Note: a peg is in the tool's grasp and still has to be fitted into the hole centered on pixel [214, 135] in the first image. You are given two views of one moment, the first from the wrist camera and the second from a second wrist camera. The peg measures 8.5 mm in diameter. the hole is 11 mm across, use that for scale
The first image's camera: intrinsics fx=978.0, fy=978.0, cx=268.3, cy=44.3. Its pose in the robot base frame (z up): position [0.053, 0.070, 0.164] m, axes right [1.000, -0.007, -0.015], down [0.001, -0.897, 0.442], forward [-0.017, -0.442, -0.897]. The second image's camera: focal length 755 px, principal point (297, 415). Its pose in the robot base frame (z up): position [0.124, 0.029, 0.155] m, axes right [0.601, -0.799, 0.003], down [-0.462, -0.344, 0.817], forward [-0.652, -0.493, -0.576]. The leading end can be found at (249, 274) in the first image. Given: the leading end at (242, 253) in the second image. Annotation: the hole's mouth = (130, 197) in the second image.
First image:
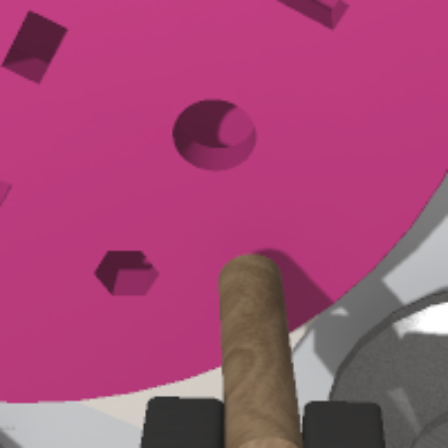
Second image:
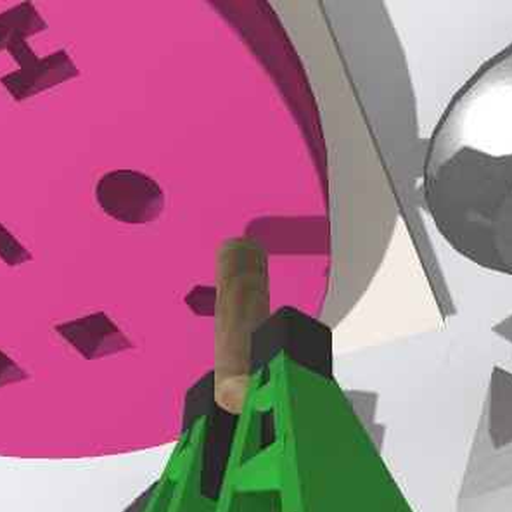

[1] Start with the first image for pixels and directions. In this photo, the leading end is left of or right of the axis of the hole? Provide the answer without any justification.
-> Right
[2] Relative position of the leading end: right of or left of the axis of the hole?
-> Right
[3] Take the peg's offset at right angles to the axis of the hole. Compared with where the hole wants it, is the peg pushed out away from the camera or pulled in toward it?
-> Pushed out
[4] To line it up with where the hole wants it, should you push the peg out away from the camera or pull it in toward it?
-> Pull in
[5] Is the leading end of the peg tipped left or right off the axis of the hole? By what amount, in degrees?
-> 5° left
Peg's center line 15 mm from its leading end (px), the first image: (256, 354)
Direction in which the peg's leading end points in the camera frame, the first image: [-0.07, -0.44, 0.90]
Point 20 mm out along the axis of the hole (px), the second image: (113, 285)
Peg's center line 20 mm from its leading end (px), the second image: (243, 337)
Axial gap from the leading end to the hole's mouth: 0.0046 m
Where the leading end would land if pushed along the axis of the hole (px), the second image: (243, 234)
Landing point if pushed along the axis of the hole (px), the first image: (250, 252)
